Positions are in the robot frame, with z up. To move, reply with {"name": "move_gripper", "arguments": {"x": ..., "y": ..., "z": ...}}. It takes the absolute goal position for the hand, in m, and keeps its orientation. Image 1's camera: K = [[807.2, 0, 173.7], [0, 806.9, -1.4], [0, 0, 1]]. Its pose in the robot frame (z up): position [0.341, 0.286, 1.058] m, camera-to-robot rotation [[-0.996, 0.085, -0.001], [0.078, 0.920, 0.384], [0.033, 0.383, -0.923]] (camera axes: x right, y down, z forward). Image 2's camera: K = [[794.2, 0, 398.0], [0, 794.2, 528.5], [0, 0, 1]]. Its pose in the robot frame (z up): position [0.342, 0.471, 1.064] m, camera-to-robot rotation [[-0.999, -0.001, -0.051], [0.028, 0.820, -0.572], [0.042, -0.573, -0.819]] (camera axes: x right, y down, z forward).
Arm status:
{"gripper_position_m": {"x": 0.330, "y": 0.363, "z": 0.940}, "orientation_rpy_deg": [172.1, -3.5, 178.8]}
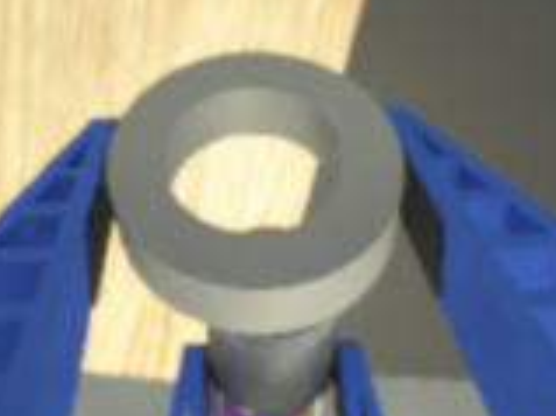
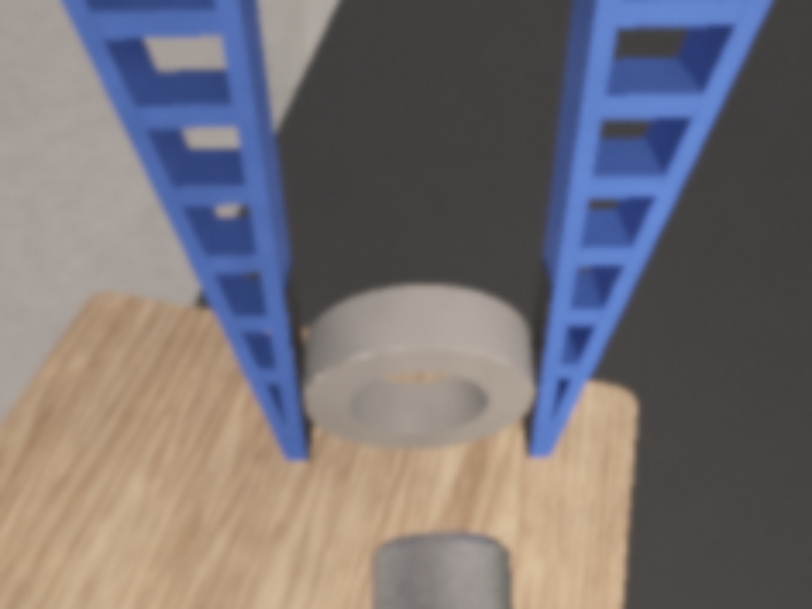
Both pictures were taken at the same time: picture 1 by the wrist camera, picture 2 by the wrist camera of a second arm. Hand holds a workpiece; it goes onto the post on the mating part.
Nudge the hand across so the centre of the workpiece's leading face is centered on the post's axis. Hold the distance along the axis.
{"name": "move_gripper", "arguments": {"x": 0.327, "y": 0.363, "z": 0.940}}
